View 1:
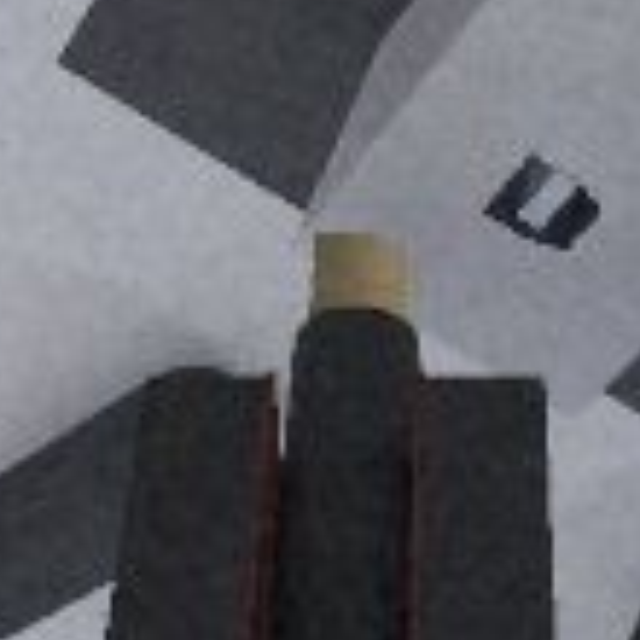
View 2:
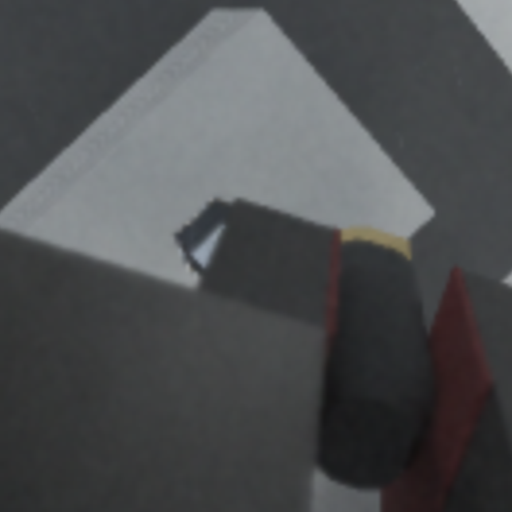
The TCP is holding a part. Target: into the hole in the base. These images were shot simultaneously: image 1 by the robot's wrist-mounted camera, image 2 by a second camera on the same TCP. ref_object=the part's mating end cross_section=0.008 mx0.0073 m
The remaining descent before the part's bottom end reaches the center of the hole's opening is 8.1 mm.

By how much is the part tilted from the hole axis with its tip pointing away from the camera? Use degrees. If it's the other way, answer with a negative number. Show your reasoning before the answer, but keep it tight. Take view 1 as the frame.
If it were straight, the part would be seen about 46° from end-on
It's seen about 35° from end-on
Its tail end leans 46 - 35 = 11° towards the camera, so its tip points away from the camera
=> 11

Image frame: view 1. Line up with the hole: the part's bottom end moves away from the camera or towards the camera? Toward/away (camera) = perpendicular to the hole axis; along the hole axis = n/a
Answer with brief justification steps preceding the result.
View 1: tip at (362, 272), hole at (545, 207)
View 2: tip at (363, 263), hole at (221, 242)
Let g be the gap along the axis, d the offset away from view 1's camera, and s the offset to the right in view 1
s ≈ -12.2 mm
In view 1 it looks 9.8 mm out along the axis: 0.68 g + 0.73 d + 0.03 s = 9.8
In view 2 it looks -8.8 mm across the axis (down is positive): -0.98 d + 0.21 s = -8.8
Solving: g = 8.1 mm, d = 6.4 mm
=> Towards

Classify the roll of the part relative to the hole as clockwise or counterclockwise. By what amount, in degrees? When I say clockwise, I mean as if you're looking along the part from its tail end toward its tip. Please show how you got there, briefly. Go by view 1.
Across its tip, its midline runs from (317, 272) to (406, 272)
Matched to the hole, that would run from (323, 253) to (400, 290)
So it's rolled about 31° counterclockwise
=> 31° counterclockwise

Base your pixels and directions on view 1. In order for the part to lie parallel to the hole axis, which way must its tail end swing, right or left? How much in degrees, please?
11° left
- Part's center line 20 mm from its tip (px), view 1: (353, 422)
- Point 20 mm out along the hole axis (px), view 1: (488, 375)
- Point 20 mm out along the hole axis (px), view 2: (258, 278)
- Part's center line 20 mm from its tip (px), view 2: (363, 318)
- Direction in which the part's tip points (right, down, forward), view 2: [0.00, -0.33, 0.94]
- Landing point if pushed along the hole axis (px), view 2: (343, 250)
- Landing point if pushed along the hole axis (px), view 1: (388, 207)

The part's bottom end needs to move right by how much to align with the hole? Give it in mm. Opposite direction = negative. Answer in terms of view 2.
-13.7

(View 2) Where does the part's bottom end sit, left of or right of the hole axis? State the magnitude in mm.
13.7 mm right
